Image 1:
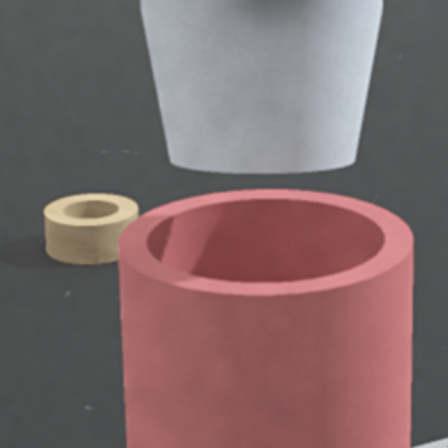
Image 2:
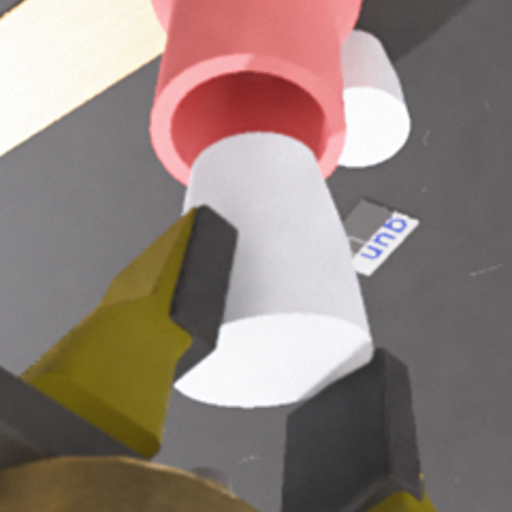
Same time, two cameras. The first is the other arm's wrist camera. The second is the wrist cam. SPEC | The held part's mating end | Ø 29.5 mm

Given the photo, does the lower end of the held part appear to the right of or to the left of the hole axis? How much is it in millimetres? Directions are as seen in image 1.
Left, 0.3 mm
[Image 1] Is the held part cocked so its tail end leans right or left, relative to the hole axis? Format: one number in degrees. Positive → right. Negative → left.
+1
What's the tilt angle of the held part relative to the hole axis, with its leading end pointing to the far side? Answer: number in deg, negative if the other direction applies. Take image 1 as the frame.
-10
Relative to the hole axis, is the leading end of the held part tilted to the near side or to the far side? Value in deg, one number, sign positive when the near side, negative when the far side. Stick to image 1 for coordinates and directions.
+10
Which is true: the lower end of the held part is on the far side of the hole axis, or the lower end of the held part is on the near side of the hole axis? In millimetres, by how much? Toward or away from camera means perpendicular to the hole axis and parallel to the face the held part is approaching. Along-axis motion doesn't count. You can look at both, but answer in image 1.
Far side, 1.4 mm
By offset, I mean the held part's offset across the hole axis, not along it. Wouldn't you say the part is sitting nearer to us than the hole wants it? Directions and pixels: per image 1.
No
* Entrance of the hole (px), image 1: (266, 238)
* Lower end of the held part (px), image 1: (262, 159)
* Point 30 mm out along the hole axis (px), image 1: (263, 4)
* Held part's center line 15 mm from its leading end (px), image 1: (262, 39)
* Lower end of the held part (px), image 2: (254, 174)
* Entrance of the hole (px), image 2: (250, 134)
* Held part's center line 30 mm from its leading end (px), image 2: (268, 321)
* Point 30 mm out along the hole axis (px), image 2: (245, 254)
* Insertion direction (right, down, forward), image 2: [-0.07, -0.68, 0.73]
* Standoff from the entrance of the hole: 9.9 mm
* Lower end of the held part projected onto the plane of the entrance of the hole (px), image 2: (256, 138)
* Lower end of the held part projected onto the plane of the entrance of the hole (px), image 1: (264, 234)
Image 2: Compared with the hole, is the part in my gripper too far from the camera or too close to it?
It's too far from the camera.
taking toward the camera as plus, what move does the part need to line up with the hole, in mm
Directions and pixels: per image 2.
+0.9 mm
